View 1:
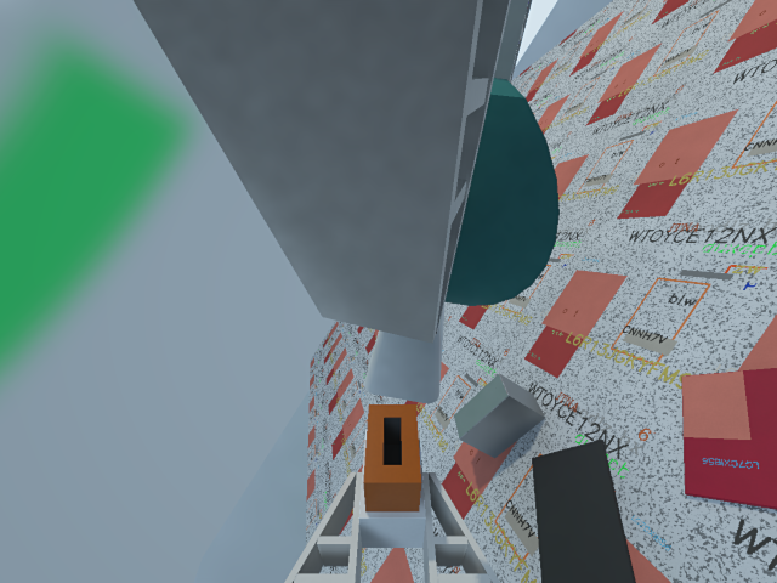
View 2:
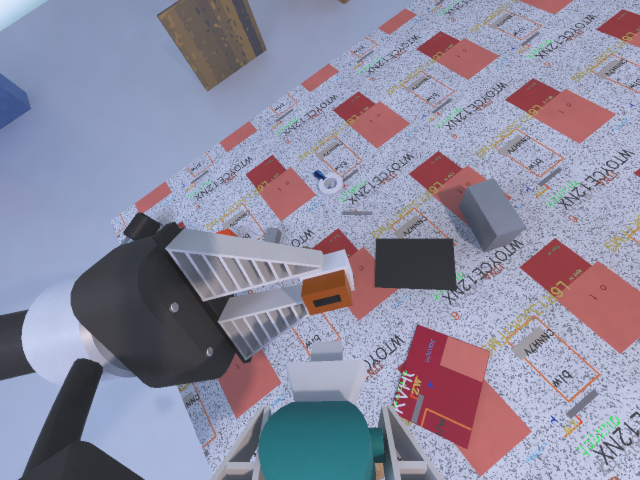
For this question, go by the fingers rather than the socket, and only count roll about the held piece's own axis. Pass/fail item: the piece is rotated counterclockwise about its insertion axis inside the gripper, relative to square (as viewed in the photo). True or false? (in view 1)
True

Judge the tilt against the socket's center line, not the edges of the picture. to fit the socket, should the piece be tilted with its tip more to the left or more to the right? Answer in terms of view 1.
right

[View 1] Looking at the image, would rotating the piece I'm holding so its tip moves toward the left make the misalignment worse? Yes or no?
Yes

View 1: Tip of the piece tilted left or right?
Left

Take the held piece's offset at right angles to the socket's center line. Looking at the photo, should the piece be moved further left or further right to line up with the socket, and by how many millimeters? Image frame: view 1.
Further left, 2.6 mm

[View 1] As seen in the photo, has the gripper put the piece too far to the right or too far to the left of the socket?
It has put it too far to the right.

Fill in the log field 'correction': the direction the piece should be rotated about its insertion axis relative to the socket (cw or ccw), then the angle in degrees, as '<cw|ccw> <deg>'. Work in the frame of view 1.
ccw 9

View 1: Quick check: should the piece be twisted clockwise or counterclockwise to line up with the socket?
counterclockwise

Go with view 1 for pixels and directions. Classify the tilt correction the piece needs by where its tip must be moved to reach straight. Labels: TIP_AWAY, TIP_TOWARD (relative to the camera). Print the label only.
TIP_TOWARD

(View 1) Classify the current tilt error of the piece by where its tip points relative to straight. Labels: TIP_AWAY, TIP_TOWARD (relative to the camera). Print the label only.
TIP_AWAY
